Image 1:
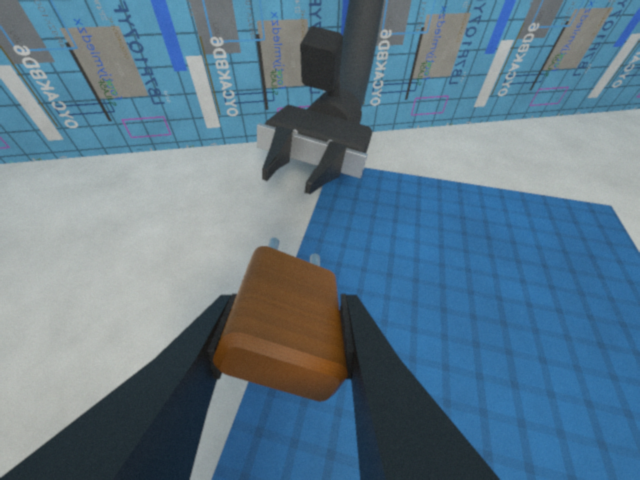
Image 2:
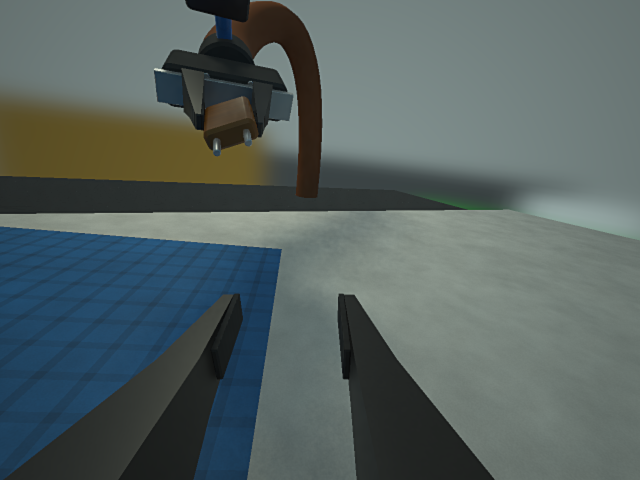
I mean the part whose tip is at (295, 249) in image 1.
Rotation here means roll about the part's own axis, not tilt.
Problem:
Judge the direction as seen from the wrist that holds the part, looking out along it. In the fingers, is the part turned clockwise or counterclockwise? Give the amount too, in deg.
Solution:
Clockwise, 25°

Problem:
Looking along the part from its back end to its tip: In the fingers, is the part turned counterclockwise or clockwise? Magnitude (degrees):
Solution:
Clockwise, 25°

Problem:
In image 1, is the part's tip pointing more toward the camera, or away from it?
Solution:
Away

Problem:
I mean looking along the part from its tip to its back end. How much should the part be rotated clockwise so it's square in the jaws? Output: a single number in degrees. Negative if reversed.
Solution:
25
